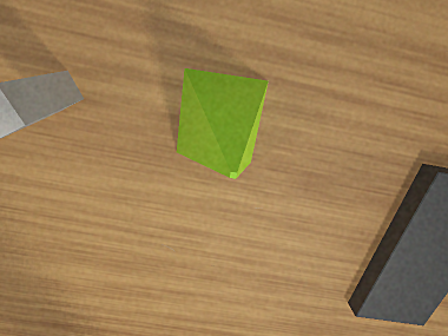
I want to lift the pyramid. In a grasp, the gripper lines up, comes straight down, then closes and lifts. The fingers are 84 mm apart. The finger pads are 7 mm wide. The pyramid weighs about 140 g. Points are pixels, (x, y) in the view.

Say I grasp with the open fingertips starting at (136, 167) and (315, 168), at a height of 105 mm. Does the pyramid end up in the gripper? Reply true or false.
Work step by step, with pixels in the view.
Way in: clear.
The fingers overlap it by 16 mm from their tips.
Width at the pads: 10 mm
Once gripped, the pads press on it about 15° from head-on.
Weight: about 140 g
Center of mass: (222, 127), 2 mm horizontally from the middle of where it's gripped
The pads can hold that.
Answer: true
